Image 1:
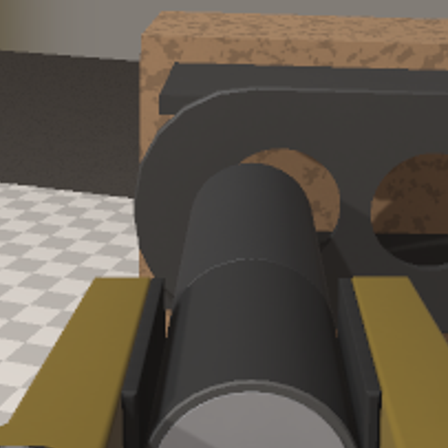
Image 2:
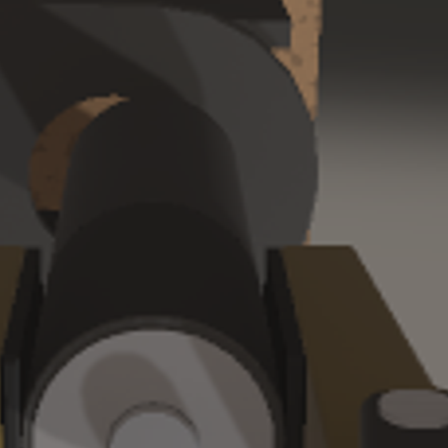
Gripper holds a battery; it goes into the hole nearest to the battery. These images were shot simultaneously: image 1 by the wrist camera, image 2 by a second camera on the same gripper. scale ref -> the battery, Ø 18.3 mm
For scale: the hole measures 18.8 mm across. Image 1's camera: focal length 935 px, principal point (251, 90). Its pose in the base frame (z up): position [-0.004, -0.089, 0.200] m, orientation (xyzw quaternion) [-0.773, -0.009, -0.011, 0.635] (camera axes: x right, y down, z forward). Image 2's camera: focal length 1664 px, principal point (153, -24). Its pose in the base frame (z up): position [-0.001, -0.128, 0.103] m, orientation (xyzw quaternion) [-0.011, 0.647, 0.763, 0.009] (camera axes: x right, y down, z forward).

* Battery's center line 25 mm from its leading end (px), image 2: (153, 252)
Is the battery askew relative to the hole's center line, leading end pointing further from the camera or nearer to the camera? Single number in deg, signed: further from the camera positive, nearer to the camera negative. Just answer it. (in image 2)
0
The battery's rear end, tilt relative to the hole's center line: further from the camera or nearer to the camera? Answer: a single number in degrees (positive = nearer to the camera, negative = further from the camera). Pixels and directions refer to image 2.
0
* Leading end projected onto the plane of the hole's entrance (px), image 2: (153, 169)
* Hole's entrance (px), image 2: (113, 179)
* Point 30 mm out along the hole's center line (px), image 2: (106, 273)
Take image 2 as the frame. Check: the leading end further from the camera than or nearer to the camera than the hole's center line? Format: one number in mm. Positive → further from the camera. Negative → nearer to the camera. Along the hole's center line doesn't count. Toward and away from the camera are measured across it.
-1.3
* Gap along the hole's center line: 2.6 mm
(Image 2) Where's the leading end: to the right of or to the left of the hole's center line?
Right
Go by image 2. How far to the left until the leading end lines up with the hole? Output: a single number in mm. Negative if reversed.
4.2
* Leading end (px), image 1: (251, 221)
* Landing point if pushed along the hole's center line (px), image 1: (251, 215)
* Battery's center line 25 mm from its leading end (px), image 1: (251, 288)
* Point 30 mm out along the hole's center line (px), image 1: (287, 287)
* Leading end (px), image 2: (153, 176)
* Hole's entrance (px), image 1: (279, 208)
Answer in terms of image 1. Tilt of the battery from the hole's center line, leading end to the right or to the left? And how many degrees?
0°
